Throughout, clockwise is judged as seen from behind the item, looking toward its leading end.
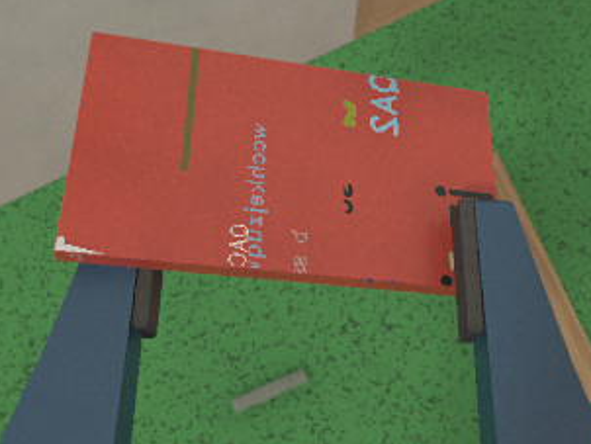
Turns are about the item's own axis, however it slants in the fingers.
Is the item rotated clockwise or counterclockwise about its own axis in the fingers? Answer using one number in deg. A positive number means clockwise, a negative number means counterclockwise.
+14
